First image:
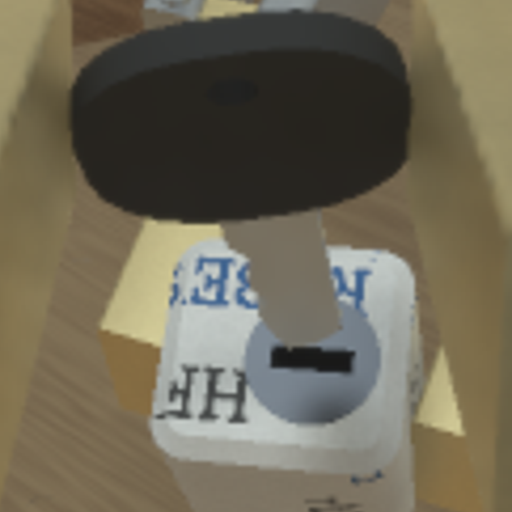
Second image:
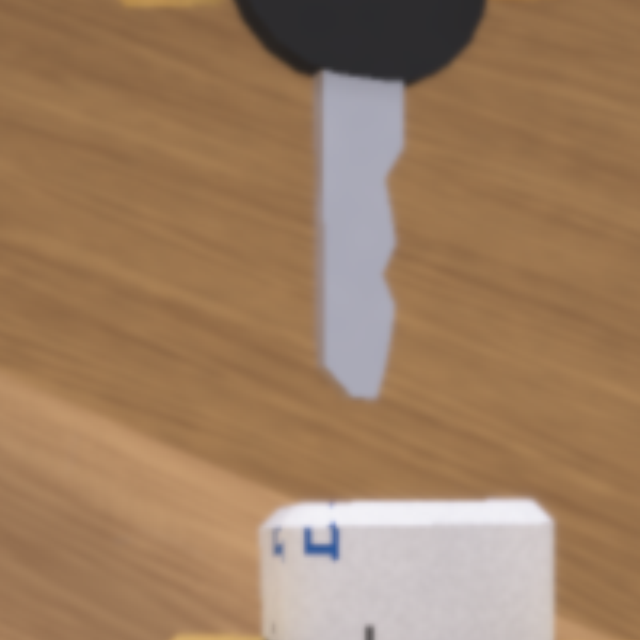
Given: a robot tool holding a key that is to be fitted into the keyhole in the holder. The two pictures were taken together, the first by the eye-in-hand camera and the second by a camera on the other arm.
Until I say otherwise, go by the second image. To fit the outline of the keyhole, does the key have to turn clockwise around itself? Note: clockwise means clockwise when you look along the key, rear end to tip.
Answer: yes
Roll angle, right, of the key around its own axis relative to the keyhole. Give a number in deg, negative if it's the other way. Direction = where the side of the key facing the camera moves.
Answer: +12.7
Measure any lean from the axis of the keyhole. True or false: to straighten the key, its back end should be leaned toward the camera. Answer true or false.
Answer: false
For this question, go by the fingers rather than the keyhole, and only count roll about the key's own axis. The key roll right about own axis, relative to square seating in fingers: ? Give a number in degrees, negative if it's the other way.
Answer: +5.1
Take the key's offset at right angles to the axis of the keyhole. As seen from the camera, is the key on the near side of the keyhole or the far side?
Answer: far
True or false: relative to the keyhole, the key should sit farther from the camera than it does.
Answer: False
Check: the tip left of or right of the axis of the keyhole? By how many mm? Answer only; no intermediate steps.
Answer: left, 0.2 mm
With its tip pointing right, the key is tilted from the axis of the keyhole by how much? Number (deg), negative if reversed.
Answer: -1.1
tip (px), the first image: [300, 335]
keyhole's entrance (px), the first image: [312, 359]
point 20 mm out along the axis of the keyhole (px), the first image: [293, 288]
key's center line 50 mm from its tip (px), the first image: [233, 85]
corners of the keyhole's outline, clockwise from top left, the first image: [272, 344], [355, 350], [352, 374], [269, 367]
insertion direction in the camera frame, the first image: [0.12, 0.47, 0.87]
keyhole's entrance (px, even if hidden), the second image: [364, 506]
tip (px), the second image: [360, 398]
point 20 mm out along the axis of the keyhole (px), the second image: [360, 303]
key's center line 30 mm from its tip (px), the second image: [359, 84]
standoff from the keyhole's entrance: 10.9 mm
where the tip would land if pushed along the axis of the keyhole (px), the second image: [362, 506]
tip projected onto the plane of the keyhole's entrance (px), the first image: [310, 371]
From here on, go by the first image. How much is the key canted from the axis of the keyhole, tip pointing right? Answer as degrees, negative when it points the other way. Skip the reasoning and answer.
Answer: 0.0
